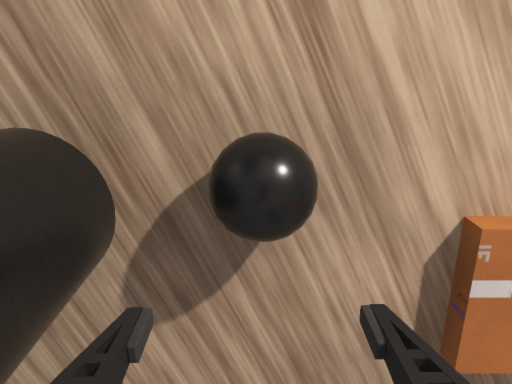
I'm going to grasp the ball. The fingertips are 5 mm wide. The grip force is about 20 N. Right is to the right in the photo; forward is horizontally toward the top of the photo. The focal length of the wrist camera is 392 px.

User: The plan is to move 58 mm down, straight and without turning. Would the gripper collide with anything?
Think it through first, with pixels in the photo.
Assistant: Path of the gripper's tip: (256, 313) to (255, 223)
Height above the table: 99 mm to 41 mm
Nothing is in the way.
Answer: No.
